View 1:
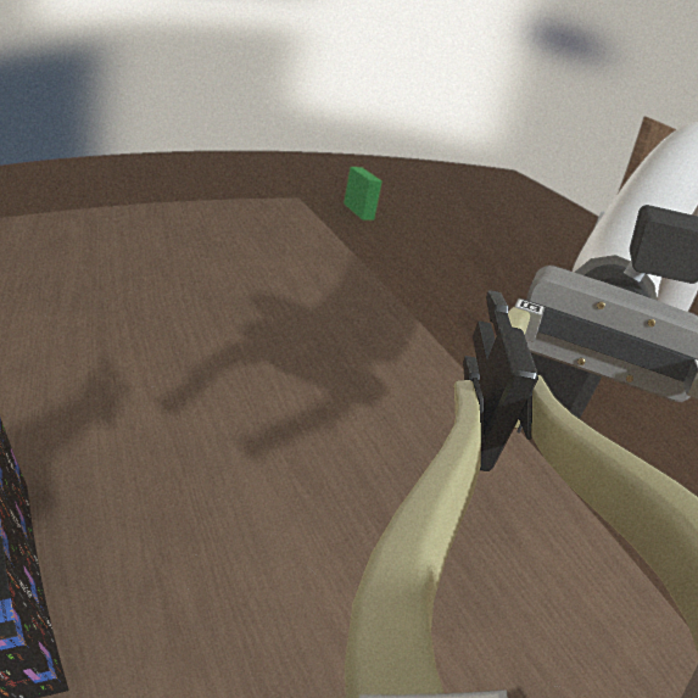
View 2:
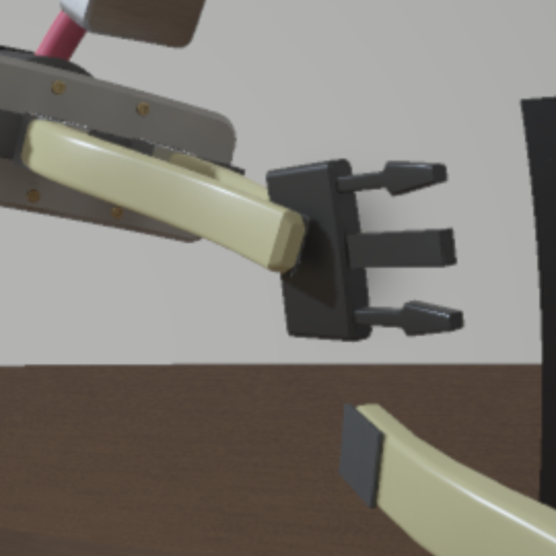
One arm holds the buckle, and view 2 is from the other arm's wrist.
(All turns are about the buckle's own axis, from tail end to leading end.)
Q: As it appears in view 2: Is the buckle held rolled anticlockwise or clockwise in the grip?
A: Anticlockwise

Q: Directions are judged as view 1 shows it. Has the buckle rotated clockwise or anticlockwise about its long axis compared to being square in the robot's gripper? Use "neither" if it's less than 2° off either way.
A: Clockwise

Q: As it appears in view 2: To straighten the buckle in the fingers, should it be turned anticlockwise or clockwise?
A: Clockwise

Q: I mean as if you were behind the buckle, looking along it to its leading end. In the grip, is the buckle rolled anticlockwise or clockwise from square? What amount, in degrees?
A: Clockwise, 18°
